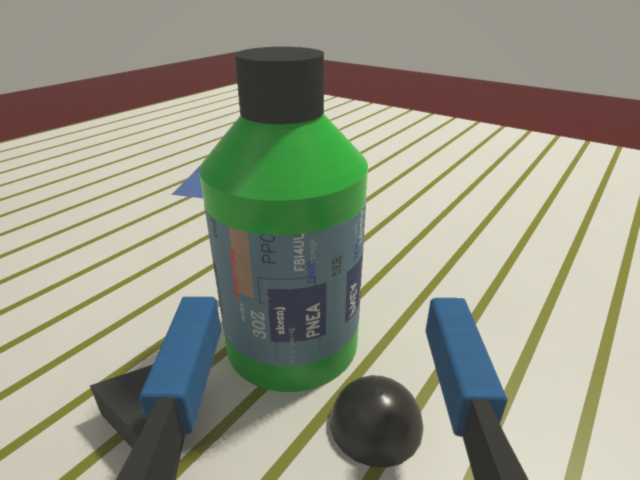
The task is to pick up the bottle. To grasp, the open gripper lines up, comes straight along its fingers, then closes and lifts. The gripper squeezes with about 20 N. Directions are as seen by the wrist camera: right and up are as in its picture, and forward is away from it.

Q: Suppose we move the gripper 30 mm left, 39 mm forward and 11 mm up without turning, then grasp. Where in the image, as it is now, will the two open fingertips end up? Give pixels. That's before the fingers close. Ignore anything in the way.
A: (167, 272) and (330, 273)

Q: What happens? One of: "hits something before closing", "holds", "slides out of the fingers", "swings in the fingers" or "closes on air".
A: hits something before closing
